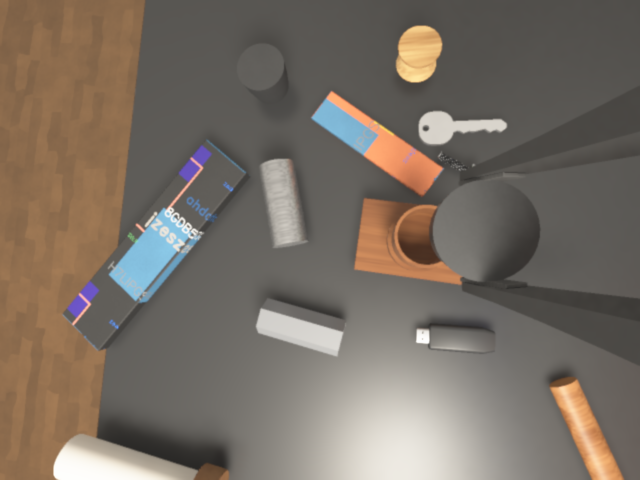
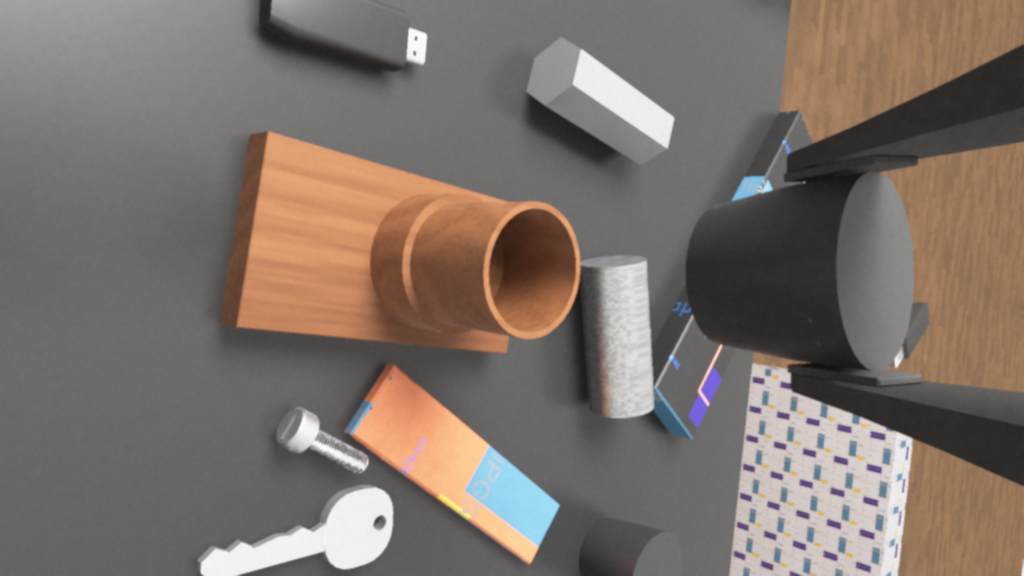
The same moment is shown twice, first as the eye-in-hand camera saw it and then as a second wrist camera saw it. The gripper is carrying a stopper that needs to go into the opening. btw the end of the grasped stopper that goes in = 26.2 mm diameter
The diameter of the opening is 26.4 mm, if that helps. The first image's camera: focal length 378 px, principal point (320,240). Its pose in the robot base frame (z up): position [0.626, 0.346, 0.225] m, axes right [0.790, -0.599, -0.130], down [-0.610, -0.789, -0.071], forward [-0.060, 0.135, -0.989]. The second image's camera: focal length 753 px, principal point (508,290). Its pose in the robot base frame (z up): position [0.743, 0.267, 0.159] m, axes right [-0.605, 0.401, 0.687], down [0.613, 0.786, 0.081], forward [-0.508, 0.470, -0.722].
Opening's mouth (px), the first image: (426,236)
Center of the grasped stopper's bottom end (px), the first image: (463,231)
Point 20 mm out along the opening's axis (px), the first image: (434,232)
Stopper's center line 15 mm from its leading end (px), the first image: (476,231)
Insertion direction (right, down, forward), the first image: [0.13, 0.07, 0.99]
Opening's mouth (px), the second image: (534,270)
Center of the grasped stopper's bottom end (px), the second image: (724,274)
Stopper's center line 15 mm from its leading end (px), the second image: (816,272)
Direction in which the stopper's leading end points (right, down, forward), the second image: [-0.69, 0.01, 0.72]
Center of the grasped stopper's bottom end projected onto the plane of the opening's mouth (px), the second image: (518,259)
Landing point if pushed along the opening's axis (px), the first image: (438,241)
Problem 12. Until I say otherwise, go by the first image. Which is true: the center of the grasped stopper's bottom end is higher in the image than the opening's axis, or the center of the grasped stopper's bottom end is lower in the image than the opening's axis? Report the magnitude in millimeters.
2.3 mm lower
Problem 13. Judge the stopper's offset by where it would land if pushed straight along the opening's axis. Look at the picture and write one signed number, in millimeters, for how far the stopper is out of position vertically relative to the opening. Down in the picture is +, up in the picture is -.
+2.3 mm
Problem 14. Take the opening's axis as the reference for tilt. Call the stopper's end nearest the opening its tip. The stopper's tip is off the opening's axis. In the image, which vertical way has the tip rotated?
Up
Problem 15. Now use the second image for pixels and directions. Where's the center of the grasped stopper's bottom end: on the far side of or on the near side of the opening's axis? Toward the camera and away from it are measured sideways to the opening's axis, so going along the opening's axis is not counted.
Near side
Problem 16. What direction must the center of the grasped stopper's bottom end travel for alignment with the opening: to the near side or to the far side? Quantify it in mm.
5.2 mm to the far side
